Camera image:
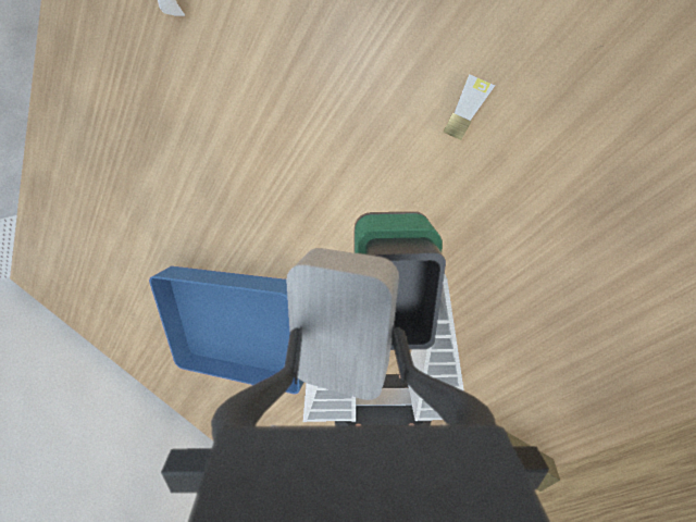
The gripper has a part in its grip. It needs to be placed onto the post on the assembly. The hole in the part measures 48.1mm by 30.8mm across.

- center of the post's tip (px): (403, 305)
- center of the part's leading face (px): (348, 314)
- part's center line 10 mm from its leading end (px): (339, 329)
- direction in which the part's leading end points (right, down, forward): [0.32, -0.43, 0.84]
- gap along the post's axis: 10 mm
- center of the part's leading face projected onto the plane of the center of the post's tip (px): (347, 300)
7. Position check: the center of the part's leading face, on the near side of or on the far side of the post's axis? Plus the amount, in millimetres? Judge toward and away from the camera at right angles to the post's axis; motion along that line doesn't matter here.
7 mm to the near side
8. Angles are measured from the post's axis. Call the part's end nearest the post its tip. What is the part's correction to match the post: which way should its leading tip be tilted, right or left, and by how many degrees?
Left, 18 degrees
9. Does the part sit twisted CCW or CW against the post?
It sits twisted 2° CW.
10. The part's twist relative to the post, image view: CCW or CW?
CW
